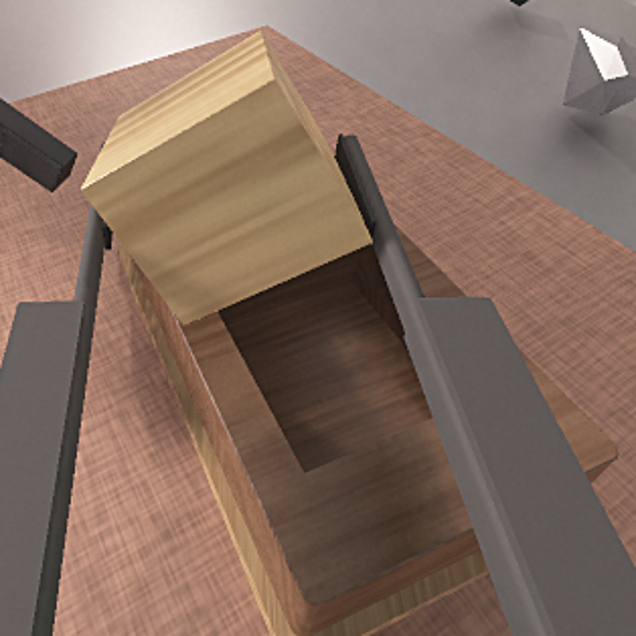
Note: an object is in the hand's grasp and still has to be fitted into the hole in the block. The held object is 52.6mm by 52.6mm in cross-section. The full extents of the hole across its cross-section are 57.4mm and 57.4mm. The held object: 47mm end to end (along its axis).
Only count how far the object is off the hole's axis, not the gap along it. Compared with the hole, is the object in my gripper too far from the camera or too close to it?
It's too far from the camera.

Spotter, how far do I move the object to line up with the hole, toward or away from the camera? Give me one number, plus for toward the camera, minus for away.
+14.1 mm

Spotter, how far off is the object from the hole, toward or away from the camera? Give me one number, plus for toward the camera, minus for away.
-14.1 mm

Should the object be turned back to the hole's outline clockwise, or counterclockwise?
counterclockwise

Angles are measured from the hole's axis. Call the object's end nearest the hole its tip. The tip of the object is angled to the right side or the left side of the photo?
It is angled to the right side.

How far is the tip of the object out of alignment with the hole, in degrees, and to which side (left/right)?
34 degrees, right

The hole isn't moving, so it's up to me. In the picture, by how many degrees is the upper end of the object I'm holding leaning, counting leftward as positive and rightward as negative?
34°

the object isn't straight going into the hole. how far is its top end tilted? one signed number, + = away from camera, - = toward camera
+7°

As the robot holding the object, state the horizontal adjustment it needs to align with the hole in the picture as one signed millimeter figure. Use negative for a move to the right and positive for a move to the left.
-24.1 mm

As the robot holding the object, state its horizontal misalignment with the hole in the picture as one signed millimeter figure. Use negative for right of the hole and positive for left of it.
+24.1 mm

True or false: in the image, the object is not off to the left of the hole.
False
